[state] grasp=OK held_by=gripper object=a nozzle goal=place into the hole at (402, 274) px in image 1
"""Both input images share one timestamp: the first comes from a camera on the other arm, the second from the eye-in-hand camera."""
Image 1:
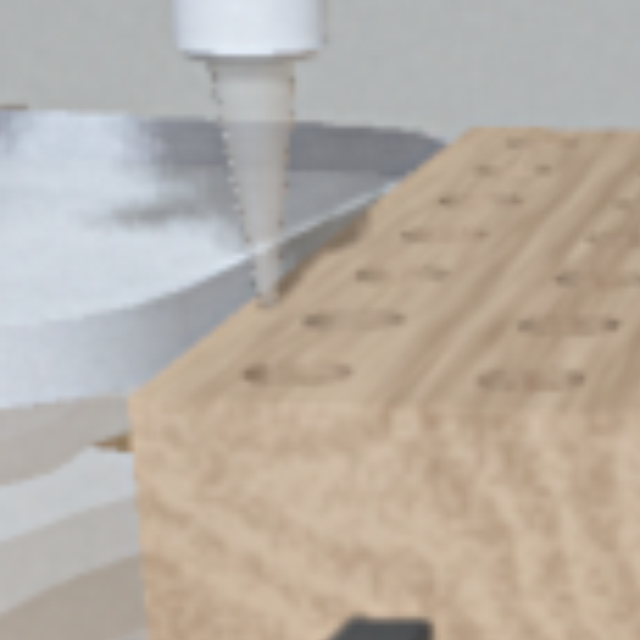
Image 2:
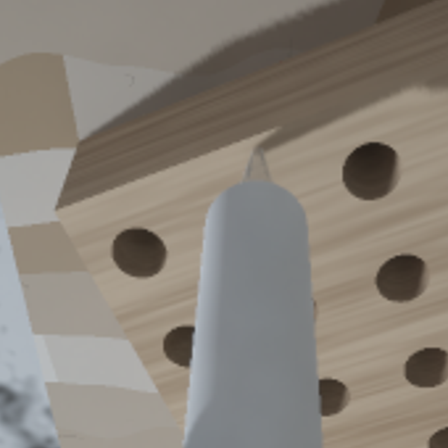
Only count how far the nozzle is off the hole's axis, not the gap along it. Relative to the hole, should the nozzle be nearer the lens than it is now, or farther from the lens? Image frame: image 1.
Farther
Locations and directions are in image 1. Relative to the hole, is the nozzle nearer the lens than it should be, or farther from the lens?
Nearer
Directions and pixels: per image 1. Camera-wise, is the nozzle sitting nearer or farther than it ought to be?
nearer
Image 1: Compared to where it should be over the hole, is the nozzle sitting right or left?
left
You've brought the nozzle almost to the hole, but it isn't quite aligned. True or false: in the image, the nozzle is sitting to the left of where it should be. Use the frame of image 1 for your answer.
True
